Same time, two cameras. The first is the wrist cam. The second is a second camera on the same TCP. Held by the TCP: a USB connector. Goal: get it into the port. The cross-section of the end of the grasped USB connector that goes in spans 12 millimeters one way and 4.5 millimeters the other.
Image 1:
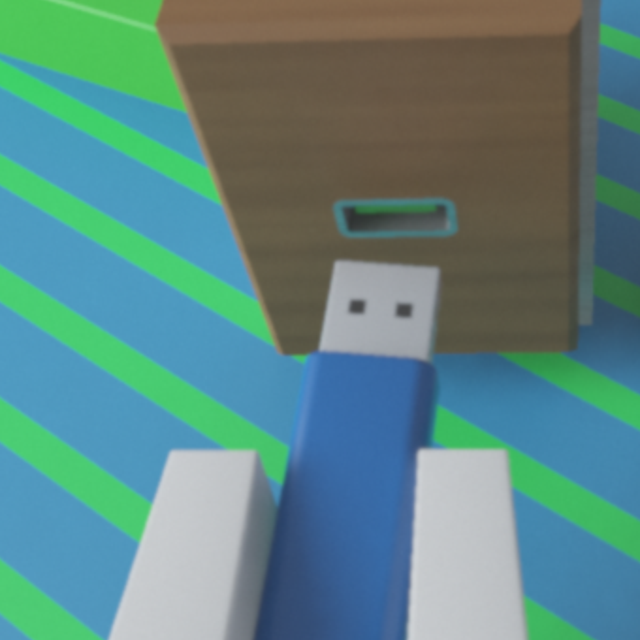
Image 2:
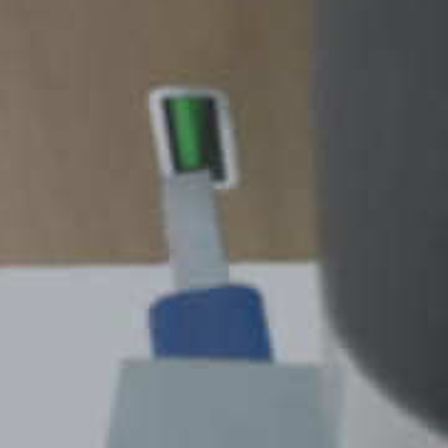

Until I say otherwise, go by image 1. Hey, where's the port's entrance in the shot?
(396, 218)
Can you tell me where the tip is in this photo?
(390, 271)
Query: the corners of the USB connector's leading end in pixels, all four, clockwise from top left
(335, 259), (440, 266), (442, 283), (341, 276)
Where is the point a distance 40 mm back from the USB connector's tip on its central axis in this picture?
(333, 635)
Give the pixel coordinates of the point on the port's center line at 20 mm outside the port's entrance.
(381, 359)
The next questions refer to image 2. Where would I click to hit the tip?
(189, 209)
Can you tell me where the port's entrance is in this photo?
(194, 140)
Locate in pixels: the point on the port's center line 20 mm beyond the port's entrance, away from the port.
(178, 323)
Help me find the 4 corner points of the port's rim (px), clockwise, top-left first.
(159, 95), (216, 95), (227, 182), (174, 183)
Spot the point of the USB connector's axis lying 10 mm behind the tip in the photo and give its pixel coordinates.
(204, 307)
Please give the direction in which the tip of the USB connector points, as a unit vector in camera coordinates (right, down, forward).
[-0.22, -0.80, 0.56]
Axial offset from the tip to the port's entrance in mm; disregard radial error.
8.0 mm
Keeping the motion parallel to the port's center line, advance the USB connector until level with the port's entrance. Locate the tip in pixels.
(195, 141)
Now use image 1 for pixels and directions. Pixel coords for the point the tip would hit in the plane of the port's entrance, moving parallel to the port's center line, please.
(395, 218)
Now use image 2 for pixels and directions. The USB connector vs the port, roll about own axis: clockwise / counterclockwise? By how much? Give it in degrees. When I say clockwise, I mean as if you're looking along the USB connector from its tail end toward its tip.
clockwise, 2°
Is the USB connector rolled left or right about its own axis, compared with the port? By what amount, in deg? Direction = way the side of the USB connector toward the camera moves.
right, 2°
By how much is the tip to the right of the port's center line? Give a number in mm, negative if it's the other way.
0.1
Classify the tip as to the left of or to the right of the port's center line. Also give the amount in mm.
right, 0.1 mm
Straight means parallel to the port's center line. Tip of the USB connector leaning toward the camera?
Yes
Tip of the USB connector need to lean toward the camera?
No
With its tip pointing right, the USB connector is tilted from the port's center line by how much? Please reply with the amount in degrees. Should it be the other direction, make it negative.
-11
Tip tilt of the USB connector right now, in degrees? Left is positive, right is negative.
+11°
